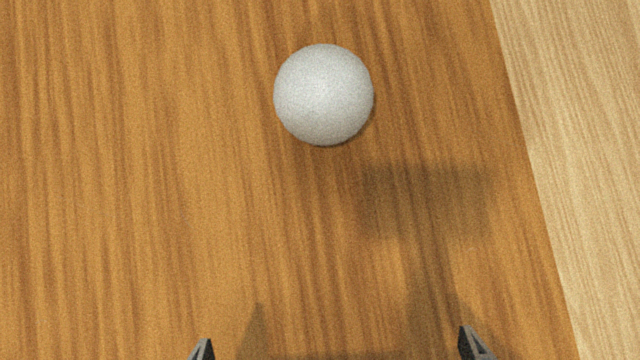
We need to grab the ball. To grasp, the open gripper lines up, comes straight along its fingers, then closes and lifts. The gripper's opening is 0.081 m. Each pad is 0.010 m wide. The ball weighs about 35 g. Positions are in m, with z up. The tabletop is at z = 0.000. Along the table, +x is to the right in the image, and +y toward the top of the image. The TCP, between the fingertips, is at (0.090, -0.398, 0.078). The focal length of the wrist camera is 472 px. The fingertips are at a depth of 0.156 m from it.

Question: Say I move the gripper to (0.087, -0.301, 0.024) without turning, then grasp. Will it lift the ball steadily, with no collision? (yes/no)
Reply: yes

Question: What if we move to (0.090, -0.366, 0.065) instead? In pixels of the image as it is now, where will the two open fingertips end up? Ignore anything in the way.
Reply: (224, 252) and (443, 241)
